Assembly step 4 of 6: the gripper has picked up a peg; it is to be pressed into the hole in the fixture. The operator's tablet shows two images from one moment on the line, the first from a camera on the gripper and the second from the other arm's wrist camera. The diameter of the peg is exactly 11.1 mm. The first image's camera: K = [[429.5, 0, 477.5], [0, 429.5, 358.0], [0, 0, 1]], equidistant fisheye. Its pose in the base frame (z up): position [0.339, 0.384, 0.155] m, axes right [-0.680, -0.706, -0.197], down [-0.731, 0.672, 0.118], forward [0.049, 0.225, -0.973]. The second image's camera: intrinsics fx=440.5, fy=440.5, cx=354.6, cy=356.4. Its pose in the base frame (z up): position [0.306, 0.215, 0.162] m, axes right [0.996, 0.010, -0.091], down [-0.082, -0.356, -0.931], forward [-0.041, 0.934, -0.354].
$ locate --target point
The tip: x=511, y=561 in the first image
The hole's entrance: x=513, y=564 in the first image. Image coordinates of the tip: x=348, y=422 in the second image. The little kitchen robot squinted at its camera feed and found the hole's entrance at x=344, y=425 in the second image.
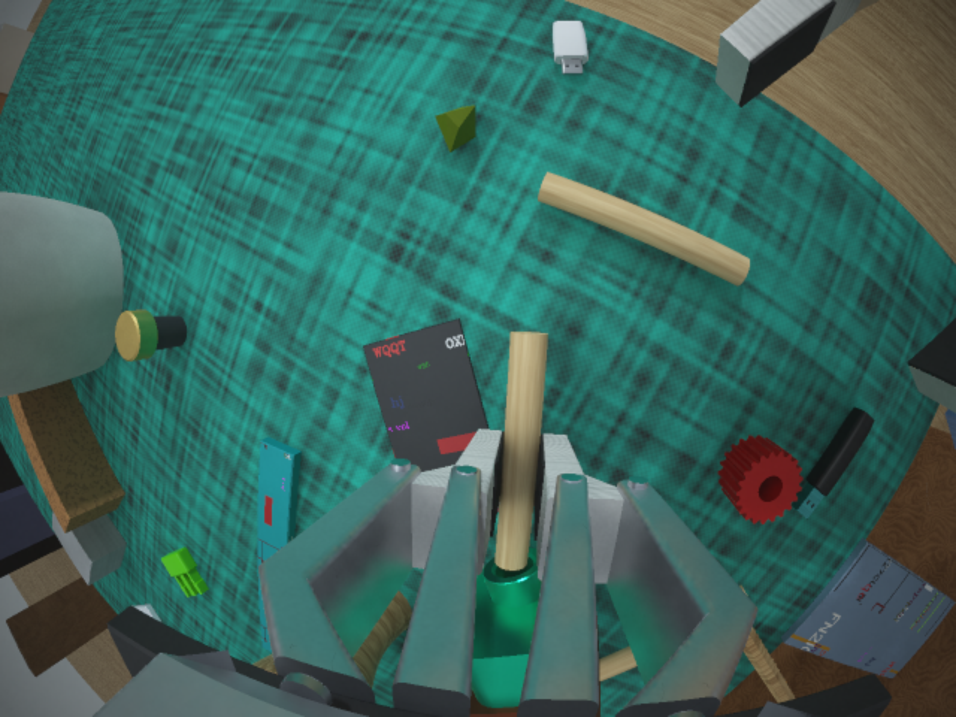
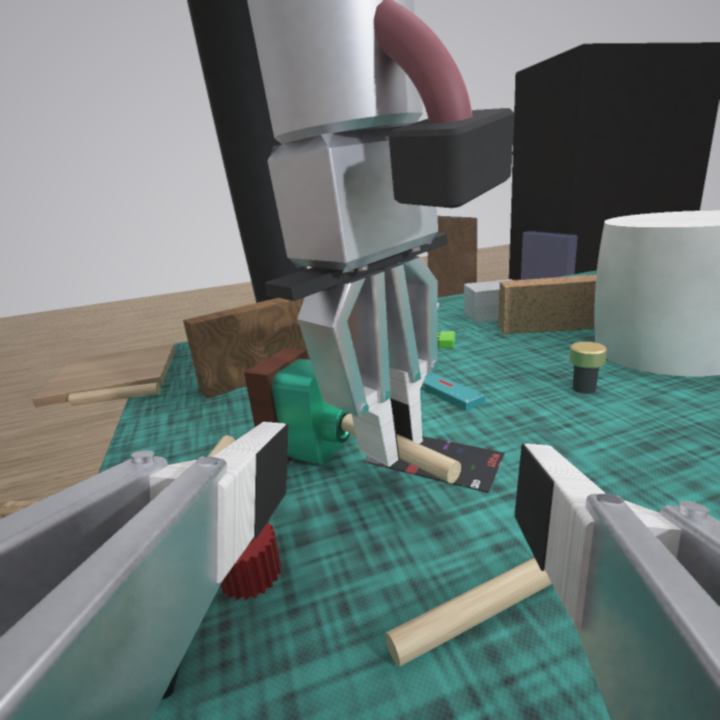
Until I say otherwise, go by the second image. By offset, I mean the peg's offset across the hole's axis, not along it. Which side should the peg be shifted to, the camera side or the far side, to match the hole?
The far side, 1.6 mm.
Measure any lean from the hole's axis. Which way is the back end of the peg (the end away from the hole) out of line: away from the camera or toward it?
Toward it
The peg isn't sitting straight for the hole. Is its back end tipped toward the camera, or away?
Toward
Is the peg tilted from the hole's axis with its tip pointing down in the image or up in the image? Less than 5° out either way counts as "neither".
Up
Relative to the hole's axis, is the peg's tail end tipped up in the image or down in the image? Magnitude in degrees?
Down, 11.2°
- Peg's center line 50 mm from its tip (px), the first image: x=523, y=424
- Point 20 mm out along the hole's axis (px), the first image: x=497, y=516
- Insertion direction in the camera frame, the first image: [0.30, 0.95, 0.06]
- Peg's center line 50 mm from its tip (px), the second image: x=410, y=451
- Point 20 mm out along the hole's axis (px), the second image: x=374, y=430
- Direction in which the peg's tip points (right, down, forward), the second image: [-0.68, -0.21, 0.71]
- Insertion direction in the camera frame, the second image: [-0.89, -0.08, 0.45]
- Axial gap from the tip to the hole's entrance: 2.9 mm
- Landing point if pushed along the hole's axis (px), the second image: x=344, y=421
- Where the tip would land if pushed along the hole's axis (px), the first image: x=513, y=568
